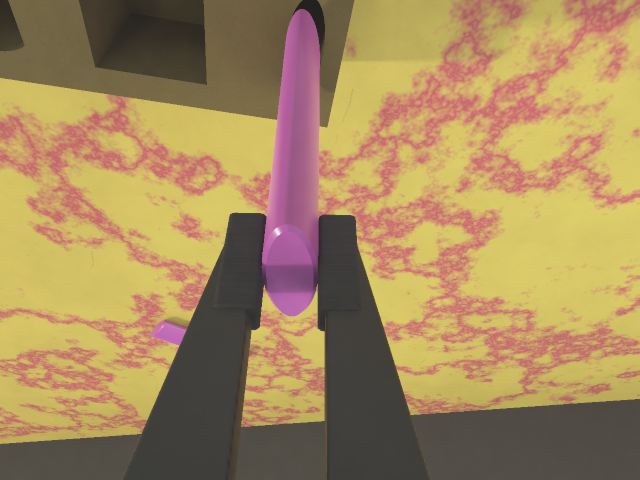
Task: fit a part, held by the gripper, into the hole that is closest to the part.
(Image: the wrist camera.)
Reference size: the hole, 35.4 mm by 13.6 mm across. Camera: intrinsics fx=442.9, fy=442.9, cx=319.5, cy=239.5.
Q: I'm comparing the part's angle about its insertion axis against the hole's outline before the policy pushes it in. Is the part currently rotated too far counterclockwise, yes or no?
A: Yes.
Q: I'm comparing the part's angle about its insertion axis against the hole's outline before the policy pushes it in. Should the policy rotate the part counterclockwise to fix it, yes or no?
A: No.
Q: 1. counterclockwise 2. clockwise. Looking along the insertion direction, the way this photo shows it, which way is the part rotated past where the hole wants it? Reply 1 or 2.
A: 1
